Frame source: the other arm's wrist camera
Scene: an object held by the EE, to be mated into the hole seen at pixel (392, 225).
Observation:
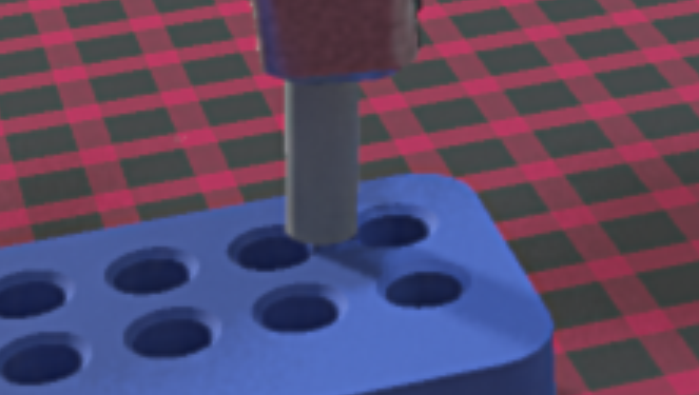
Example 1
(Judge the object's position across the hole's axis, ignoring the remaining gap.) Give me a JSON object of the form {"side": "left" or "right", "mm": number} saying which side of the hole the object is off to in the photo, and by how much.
{"side": "left", "mm": 7.3}
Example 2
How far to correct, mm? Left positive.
-7.3 mm
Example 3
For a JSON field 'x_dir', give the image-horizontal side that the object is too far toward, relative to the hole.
left
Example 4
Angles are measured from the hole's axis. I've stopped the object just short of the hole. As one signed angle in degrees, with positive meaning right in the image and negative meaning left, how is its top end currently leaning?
5°
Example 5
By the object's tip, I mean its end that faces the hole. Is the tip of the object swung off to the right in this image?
No.
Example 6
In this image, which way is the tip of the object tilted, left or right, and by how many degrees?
Left, 5 degrees
